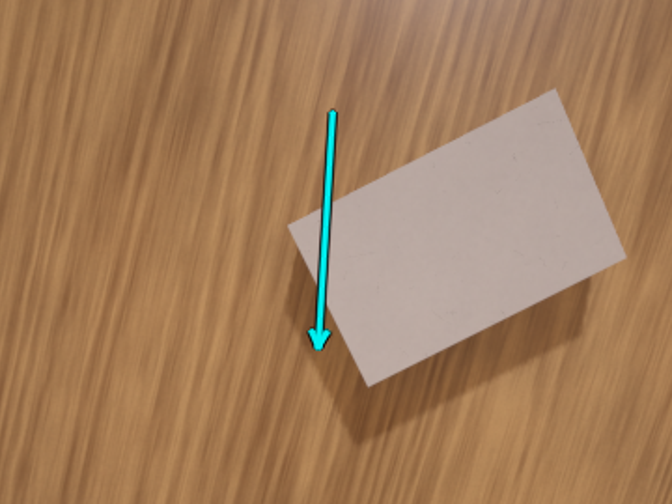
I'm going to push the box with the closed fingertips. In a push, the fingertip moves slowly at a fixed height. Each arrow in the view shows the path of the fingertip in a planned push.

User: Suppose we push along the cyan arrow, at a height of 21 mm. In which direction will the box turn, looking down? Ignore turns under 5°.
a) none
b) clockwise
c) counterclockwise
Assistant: c
